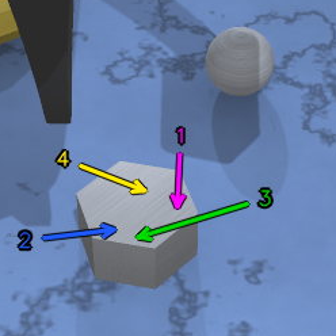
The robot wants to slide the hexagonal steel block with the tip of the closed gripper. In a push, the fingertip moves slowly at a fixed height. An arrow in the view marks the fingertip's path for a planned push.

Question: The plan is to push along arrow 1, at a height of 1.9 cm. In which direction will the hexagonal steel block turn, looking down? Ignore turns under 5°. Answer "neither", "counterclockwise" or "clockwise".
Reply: clockwise
